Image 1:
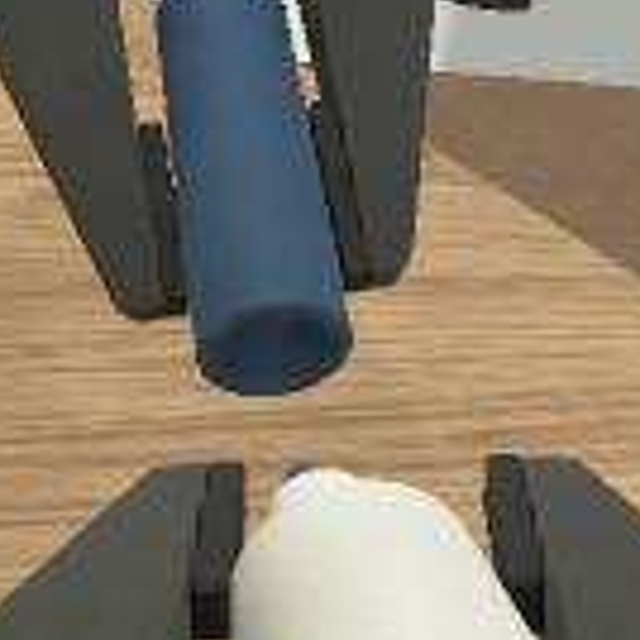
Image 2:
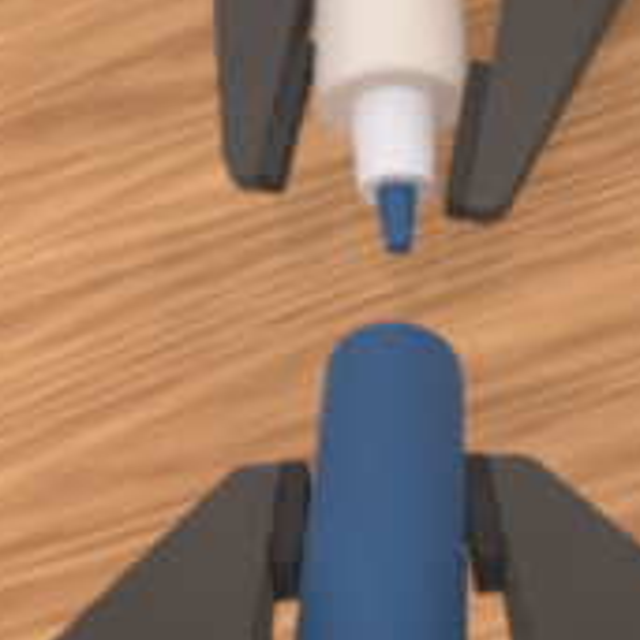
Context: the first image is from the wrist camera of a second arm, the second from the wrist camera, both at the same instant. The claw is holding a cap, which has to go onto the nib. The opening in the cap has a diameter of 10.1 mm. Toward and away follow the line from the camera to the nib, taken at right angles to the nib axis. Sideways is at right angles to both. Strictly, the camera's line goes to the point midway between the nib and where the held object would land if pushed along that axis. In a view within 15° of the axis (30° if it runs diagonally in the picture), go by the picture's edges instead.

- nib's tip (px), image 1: (301, 479)
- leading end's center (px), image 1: (275, 354)
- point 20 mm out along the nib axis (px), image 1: (256, 378)
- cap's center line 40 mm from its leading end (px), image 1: (222, 26)
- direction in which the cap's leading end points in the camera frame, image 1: [0.18, 0.81, -0.55]
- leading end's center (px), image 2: (393, 375)
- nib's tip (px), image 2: (399, 249)
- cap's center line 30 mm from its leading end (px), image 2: (382, 619)
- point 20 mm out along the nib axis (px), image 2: (407, 437)
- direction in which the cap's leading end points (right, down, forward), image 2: [0.03, -0.63, 0.77]
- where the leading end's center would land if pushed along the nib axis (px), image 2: (388, 232)
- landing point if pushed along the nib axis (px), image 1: (312, 428)

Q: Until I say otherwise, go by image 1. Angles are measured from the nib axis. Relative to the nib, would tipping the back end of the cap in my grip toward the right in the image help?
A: No

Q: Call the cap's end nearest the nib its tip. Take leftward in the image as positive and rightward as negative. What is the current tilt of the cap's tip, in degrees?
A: 13°

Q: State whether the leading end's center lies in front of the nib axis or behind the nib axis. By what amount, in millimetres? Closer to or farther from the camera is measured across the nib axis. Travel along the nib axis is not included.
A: in front, 3.5 mm

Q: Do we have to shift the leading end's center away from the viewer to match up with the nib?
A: yes

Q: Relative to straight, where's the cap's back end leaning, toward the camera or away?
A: It's leaning toward the camera.

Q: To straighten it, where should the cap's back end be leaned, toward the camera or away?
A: It should be leaned away from the camera.
